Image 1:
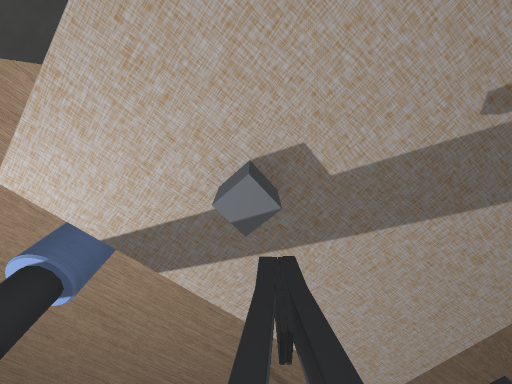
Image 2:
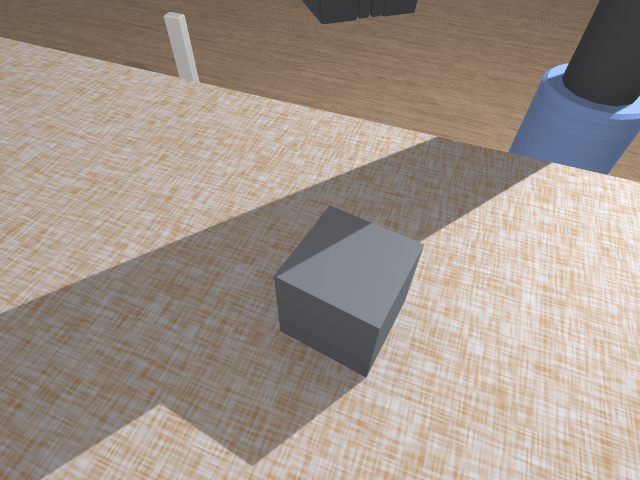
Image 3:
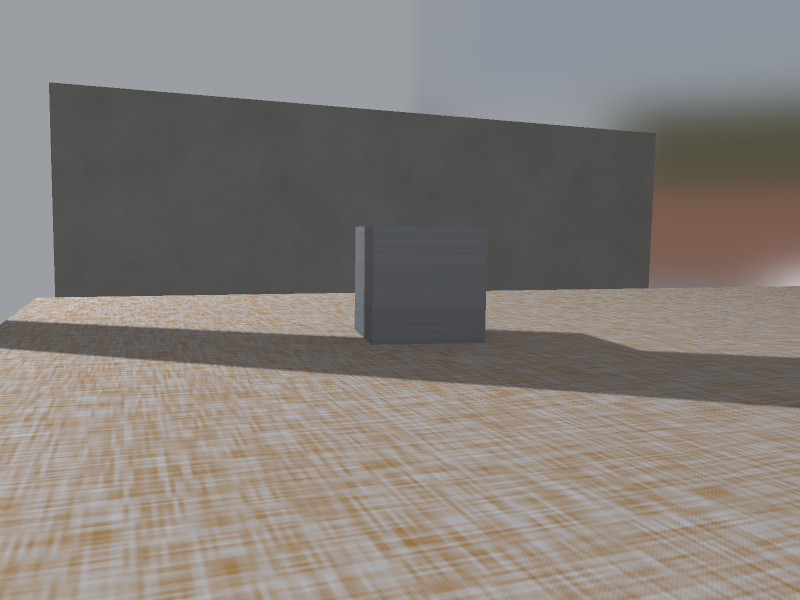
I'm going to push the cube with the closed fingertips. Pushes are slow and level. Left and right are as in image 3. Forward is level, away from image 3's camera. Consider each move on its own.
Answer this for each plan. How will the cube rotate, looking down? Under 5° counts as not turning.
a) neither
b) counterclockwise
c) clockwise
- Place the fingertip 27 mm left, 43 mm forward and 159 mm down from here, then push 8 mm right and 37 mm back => c
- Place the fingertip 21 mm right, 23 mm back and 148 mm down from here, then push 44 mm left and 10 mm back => c
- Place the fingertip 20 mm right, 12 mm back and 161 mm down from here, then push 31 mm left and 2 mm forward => a
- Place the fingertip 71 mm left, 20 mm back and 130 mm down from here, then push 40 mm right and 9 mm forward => a
